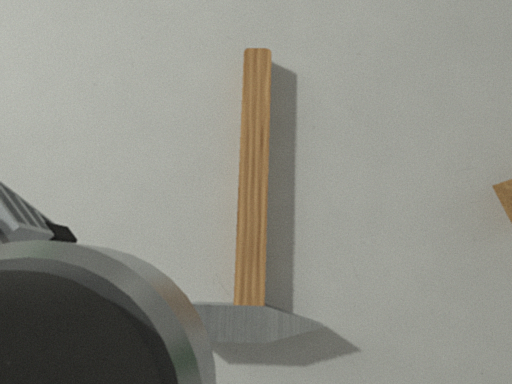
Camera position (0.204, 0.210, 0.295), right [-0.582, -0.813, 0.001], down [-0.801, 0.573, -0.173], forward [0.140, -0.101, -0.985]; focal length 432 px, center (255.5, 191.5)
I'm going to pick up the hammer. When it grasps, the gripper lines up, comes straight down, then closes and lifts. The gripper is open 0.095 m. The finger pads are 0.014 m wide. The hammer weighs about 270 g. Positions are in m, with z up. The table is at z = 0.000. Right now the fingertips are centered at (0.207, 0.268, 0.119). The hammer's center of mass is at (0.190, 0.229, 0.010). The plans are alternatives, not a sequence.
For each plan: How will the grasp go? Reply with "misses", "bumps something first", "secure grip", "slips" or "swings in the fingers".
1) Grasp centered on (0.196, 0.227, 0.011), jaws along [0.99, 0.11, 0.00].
secure grip
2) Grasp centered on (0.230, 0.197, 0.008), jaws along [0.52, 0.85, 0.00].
secure grip
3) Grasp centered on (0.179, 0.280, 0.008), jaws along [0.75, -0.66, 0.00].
slips
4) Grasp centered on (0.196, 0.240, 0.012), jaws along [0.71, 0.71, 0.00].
bumps something first
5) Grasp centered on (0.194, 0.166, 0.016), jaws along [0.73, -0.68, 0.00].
bumps something first
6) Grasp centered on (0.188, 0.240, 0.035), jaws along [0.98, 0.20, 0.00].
misses
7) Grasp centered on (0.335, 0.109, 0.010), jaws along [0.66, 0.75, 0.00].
misses
